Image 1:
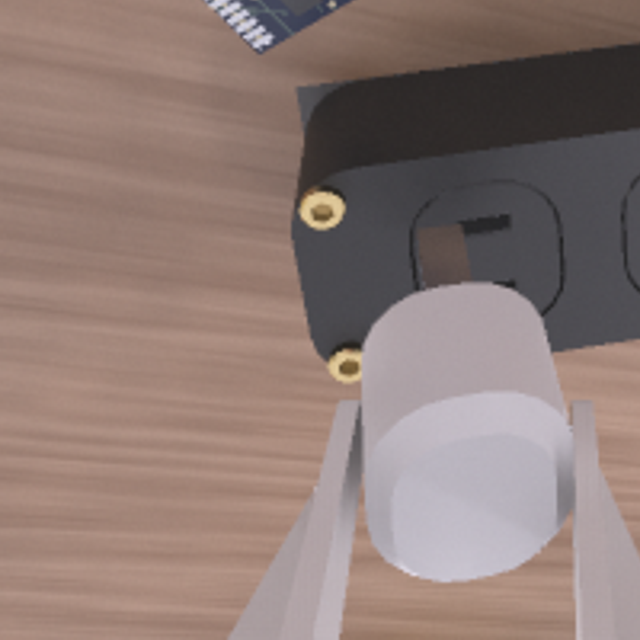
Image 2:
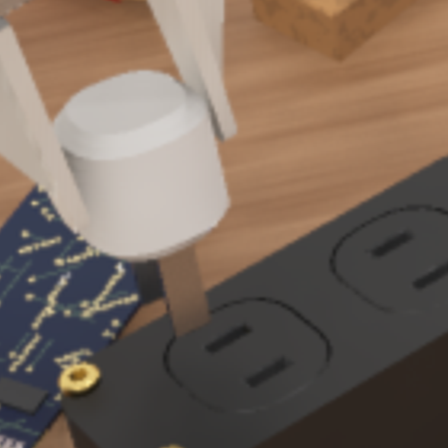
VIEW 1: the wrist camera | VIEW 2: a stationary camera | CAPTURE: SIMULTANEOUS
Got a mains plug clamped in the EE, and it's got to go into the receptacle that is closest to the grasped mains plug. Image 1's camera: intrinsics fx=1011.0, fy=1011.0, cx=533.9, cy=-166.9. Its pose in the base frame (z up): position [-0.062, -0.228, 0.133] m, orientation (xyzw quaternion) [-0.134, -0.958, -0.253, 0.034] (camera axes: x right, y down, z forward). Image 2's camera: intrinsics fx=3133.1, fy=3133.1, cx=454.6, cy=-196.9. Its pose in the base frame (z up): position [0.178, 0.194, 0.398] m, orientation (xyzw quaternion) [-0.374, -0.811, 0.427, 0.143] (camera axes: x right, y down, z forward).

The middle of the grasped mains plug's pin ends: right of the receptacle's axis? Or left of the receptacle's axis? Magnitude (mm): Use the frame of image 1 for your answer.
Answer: 7.1 mm left
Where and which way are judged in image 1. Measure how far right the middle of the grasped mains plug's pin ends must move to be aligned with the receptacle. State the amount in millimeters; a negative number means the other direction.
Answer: +7.1
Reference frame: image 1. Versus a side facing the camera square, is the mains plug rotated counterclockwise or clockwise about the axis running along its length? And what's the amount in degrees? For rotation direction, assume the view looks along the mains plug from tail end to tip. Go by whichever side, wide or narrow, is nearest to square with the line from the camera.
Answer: 5° clockwise
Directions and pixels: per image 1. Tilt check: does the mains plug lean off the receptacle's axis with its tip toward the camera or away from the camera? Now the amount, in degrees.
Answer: 4° away
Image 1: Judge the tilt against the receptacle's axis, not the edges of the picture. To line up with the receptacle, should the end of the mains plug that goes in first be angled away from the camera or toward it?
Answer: toward
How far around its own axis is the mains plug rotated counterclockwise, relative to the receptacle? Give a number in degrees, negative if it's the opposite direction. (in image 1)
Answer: -4
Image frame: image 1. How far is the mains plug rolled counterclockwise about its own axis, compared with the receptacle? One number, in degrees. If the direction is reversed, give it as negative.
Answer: -4
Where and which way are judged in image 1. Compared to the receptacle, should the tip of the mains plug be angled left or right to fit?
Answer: Right.
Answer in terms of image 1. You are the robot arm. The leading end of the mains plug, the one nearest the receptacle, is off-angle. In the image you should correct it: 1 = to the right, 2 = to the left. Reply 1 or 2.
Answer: 1
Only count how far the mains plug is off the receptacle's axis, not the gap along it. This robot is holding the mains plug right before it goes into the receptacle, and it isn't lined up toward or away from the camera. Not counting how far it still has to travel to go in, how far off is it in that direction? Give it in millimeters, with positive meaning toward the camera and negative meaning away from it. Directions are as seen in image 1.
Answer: +7.3 mm
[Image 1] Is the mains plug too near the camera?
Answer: Yes
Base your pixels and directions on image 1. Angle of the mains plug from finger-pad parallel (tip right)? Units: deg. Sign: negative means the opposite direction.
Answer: -11
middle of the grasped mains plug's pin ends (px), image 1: (441, 267)
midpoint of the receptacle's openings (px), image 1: (488, 259)
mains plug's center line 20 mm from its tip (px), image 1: (456, 372)
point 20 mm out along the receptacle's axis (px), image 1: (499, 364)
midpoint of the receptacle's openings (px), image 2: (246, 354)
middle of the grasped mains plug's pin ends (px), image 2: (176, 313)
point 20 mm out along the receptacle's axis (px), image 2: (219, 256)
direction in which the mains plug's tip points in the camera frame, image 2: [0.17, 0.91, 0.39]
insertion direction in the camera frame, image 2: [0.19, 0.86, 0.47]
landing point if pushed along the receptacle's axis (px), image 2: (188, 354)
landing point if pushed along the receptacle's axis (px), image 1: (439, 226)
